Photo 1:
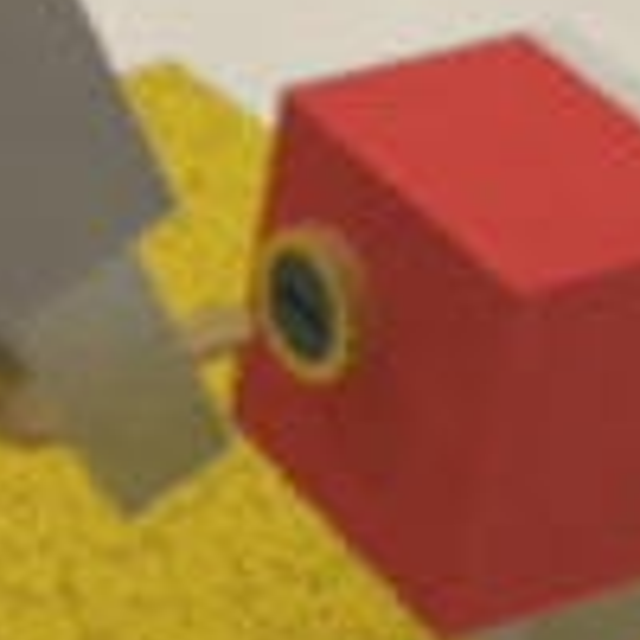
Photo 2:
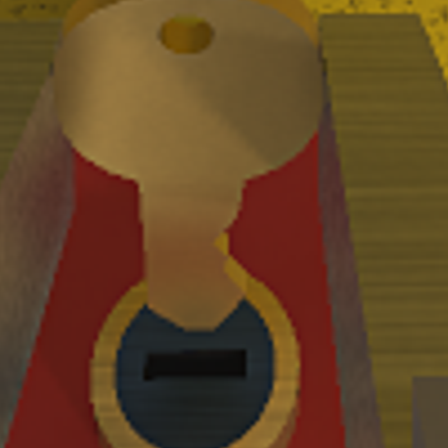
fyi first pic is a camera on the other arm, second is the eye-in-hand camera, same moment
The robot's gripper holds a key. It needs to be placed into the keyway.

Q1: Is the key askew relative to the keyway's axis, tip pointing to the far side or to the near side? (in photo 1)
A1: Near side
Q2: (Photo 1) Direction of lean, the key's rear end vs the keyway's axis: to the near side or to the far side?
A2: Far side
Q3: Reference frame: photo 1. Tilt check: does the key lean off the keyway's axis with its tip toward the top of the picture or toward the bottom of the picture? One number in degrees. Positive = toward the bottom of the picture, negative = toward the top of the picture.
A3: -2
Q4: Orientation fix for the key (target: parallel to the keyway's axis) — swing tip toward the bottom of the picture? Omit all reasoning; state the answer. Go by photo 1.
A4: Yes
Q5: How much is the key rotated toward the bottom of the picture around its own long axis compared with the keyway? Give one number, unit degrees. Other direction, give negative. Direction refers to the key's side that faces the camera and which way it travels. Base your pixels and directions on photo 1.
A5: 0
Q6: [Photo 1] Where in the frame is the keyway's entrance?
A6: (300,306)
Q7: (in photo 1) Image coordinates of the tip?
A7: (249,317)
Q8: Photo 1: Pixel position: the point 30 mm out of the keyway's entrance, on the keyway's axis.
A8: (87,363)
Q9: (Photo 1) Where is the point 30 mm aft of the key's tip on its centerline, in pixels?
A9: (32,383)
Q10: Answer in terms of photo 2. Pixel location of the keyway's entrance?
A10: (195,364)
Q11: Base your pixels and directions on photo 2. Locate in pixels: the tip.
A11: (200,318)
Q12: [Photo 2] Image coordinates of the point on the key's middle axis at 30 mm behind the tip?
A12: (189,74)
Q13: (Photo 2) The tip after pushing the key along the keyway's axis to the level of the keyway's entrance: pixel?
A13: (203,362)
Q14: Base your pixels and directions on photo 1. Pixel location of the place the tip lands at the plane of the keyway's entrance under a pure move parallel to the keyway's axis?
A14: (297,304)
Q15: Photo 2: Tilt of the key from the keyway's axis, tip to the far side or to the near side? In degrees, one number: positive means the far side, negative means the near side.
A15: -2
